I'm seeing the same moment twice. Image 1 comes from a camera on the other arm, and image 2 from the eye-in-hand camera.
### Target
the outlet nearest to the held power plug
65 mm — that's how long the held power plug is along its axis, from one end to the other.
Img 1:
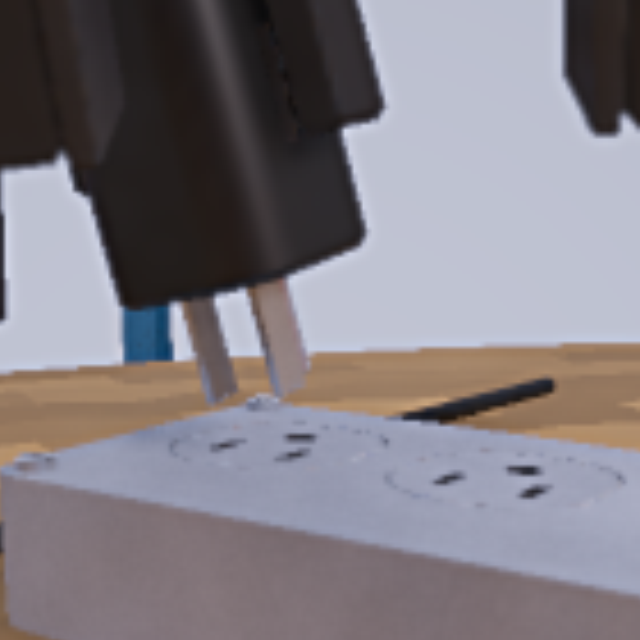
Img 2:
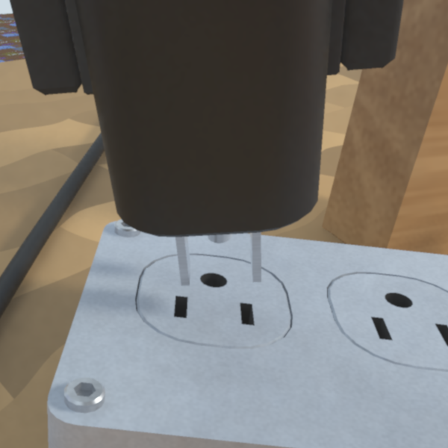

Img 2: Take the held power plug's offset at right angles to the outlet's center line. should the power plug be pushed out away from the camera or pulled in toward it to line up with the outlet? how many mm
pushed out away from the camera, 0.8 mm
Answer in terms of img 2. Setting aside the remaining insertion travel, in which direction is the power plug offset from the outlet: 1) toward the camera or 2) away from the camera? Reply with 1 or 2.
1
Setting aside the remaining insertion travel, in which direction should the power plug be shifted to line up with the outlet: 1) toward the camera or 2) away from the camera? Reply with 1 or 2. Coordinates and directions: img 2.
2
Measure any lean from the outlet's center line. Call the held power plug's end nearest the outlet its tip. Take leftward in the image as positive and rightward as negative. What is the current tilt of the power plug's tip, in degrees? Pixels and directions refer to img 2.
-9.7°
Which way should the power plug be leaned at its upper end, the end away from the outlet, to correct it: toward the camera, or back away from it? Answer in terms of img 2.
Back away from it
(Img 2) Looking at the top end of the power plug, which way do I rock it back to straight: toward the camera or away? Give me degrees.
Away from the camera, 10.7°
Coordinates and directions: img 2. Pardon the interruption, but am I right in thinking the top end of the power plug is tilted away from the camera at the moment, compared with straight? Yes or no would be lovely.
No
